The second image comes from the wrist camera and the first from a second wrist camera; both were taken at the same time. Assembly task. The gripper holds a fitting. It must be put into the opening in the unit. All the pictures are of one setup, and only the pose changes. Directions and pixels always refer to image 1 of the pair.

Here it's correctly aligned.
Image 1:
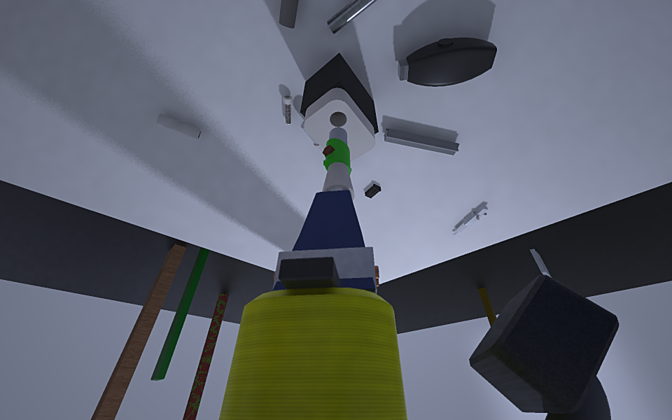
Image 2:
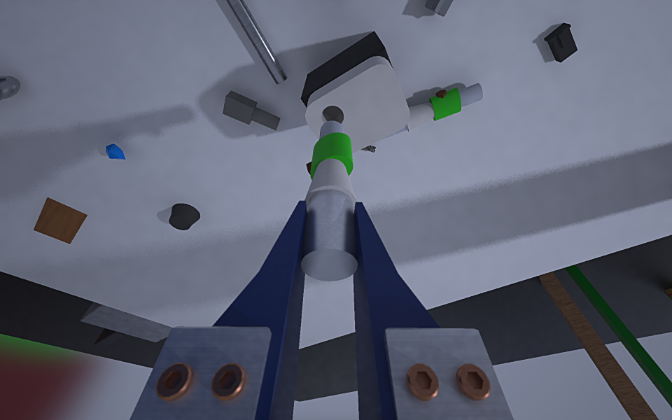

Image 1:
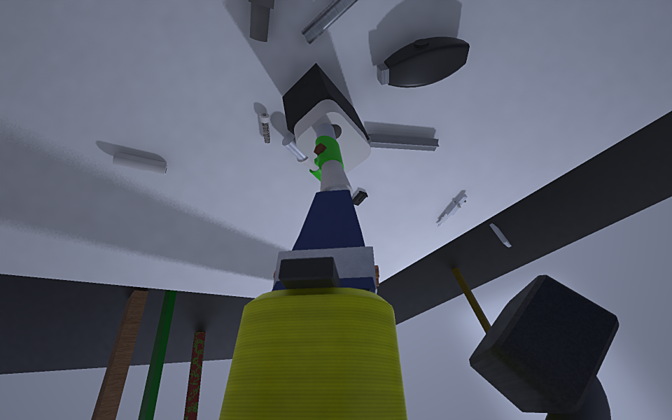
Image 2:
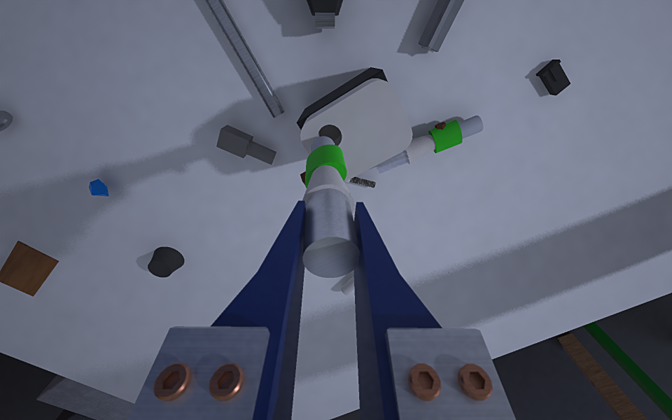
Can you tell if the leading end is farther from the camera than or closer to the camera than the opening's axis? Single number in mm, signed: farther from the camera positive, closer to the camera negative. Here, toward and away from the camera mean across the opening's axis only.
-4.2

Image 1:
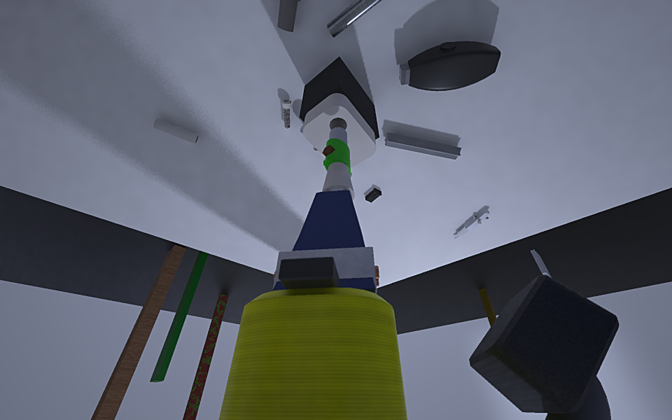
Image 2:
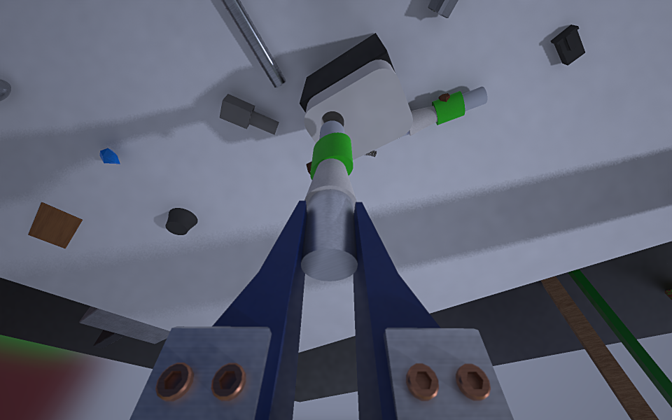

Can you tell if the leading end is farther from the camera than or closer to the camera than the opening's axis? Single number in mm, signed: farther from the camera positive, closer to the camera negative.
0.0

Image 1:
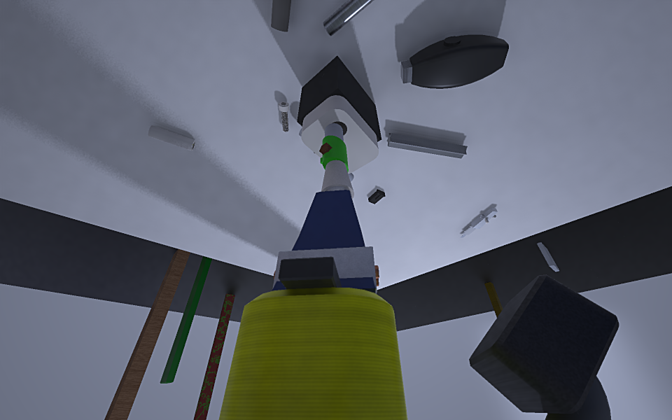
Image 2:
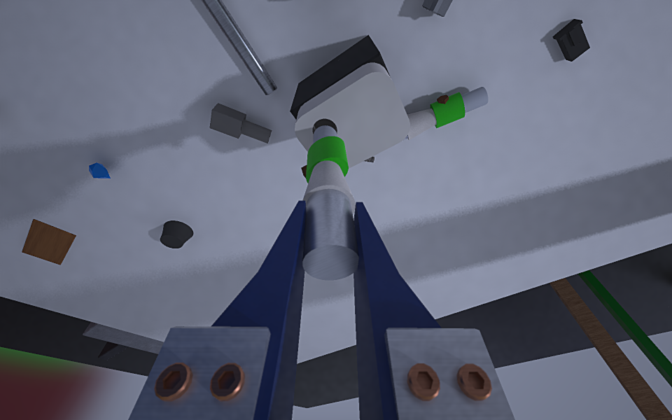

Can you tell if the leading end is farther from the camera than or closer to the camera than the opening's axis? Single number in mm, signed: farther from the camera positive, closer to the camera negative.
0.6

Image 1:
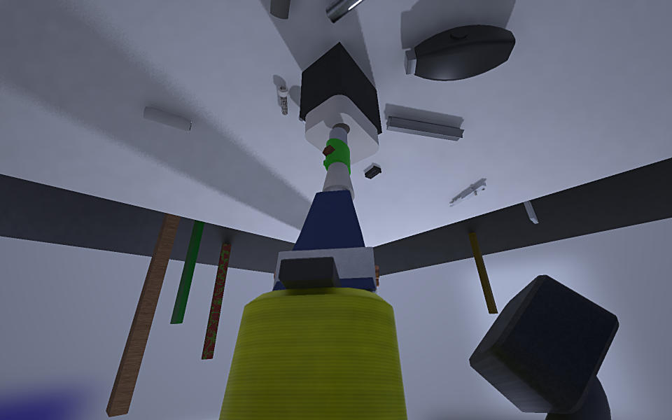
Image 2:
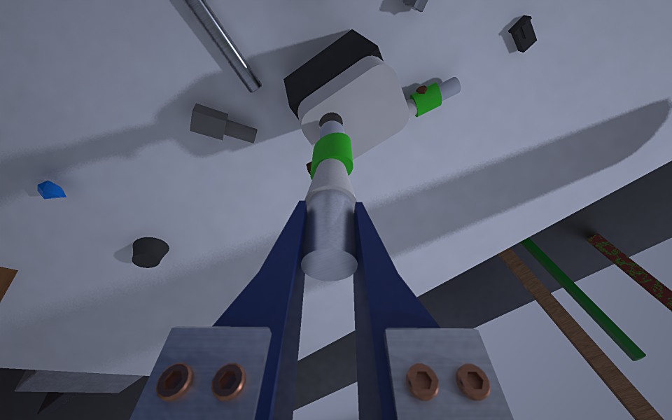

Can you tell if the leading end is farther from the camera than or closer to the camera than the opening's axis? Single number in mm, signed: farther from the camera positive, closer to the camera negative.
0.1
